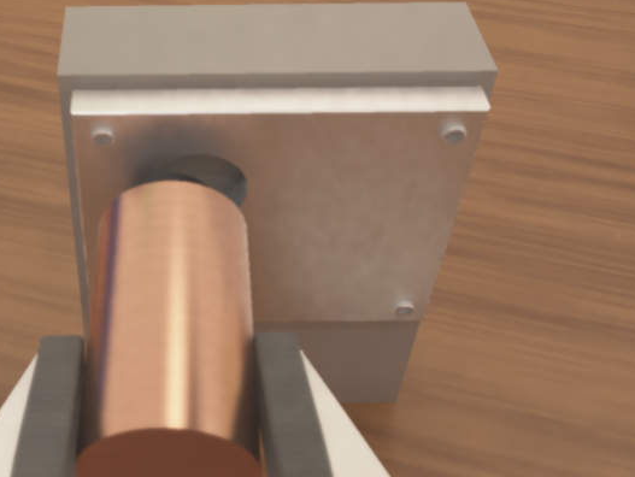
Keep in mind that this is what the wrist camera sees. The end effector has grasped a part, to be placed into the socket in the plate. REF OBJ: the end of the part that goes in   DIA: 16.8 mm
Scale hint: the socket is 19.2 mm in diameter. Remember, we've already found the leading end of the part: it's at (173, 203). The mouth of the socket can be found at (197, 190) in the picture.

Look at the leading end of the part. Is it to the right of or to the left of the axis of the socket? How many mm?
left, 4.7 mm
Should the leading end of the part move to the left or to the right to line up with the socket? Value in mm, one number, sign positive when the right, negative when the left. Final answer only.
4.7
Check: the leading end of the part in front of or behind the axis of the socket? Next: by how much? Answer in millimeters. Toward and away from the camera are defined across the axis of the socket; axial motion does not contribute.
behind, 0.8 mm
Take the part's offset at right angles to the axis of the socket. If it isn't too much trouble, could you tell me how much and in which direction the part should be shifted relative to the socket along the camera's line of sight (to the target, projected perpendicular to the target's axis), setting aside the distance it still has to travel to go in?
0.8 mm toward the camera
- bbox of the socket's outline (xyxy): [147, 154, 247, 223]
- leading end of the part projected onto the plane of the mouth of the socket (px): (173, 193)
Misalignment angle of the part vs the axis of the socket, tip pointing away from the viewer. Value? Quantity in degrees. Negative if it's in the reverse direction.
0.1
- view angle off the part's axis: 47.4°
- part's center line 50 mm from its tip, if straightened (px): (180, 456)
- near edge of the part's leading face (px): (171, 173)
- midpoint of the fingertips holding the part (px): (168, 362)
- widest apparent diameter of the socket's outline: 100 px
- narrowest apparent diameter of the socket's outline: 69 px
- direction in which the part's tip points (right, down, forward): [0.04, -0.65, 0.76]
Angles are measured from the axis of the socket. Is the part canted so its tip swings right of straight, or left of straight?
Right
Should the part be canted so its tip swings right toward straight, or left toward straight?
Left
